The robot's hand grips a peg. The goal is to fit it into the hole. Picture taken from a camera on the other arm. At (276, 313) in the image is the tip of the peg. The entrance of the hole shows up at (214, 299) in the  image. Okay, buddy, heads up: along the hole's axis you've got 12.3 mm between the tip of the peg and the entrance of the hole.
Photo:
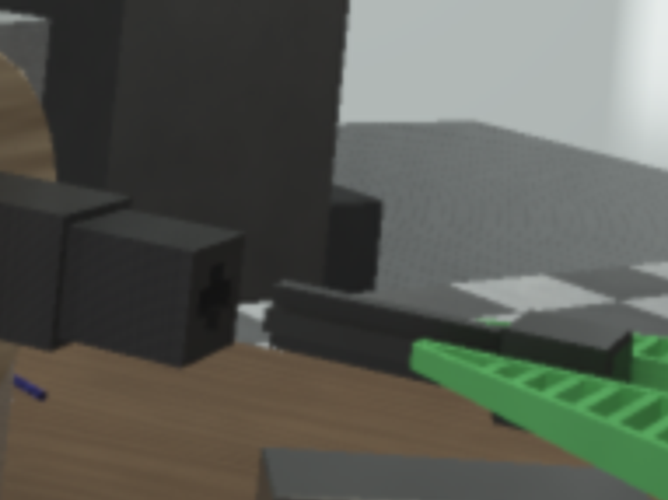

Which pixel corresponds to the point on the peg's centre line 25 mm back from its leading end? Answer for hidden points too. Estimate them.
(410, 342)
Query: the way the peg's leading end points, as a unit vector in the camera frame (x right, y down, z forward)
[-0.91, -0.07, 0.42]
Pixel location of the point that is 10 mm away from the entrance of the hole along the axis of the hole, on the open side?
(265, 310)
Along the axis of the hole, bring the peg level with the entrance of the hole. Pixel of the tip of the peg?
(214, 299)
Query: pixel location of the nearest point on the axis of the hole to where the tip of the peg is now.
(276, 312)
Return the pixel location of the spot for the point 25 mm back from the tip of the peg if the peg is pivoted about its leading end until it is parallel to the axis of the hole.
(410, 343)
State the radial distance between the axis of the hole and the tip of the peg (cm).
0.01 cm
